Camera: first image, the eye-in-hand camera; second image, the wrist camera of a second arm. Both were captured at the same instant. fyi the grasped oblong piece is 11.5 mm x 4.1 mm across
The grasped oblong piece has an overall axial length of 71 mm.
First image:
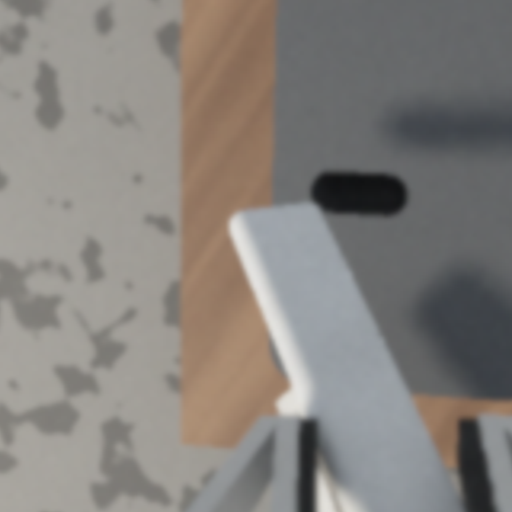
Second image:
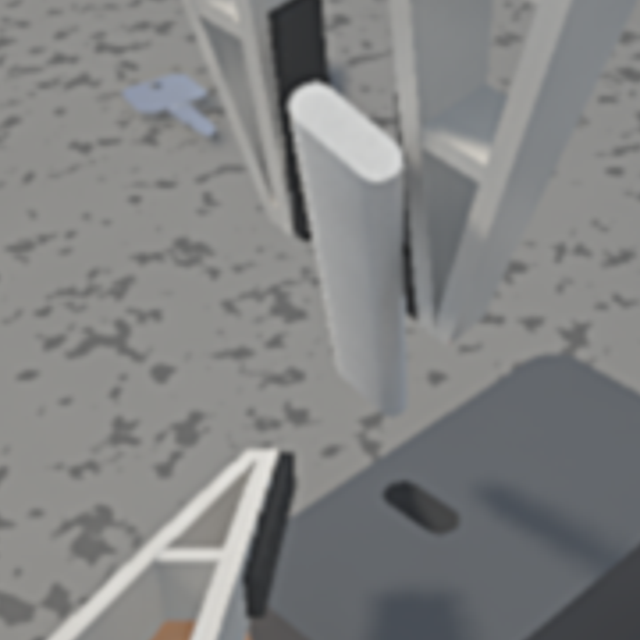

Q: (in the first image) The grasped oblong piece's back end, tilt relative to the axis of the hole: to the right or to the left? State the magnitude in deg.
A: right, 24°
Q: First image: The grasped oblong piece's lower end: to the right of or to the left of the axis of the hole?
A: left
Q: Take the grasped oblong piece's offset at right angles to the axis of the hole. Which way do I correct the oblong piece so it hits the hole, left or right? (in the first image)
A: right
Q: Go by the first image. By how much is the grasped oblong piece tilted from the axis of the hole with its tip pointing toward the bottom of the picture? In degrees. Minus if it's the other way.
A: -23
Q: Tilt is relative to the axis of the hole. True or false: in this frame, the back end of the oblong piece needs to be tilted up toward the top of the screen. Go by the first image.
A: True
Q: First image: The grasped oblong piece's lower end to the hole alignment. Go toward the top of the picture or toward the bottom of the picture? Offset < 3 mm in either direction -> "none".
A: none
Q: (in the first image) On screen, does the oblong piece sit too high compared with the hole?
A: No
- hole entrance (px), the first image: [359, 193]
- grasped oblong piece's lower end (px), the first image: [275, 220]
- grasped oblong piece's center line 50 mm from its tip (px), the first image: [397, 494]
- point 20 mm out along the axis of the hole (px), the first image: [336, 219]
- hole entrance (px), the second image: [421, 507]
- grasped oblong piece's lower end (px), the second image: [372, 384]
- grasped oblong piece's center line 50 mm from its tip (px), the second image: [356, 231]
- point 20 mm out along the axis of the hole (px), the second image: [417, 396]
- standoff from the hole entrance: 18.4 mm
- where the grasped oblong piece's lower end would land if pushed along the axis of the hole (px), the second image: [378, 484]
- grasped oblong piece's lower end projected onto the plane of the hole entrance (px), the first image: [301, 197]
